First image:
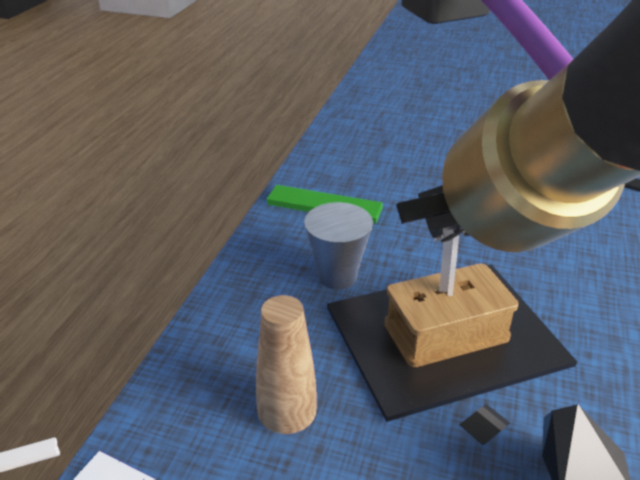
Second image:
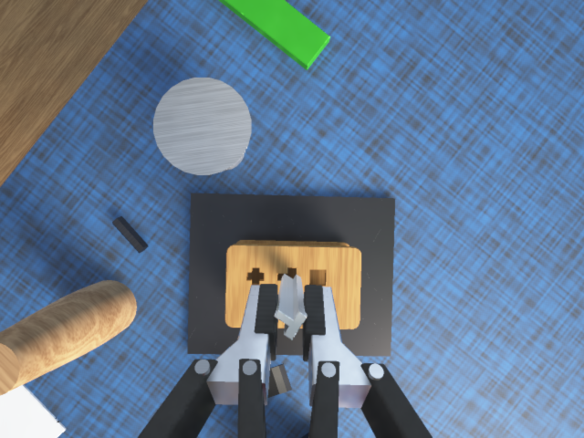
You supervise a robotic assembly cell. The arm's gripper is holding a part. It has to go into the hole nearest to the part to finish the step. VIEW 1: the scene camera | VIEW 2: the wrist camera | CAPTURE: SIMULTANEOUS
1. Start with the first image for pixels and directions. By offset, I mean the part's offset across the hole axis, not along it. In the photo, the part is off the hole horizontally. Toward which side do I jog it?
The left side

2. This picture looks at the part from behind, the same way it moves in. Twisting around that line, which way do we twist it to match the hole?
Counterclockwise.

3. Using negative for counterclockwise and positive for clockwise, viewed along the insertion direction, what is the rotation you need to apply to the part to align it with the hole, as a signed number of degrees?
-31°

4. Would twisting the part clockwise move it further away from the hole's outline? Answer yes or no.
Yes

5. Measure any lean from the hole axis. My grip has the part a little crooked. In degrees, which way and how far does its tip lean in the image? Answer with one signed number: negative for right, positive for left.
-2°

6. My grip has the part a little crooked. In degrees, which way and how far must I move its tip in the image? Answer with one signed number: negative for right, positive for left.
2°
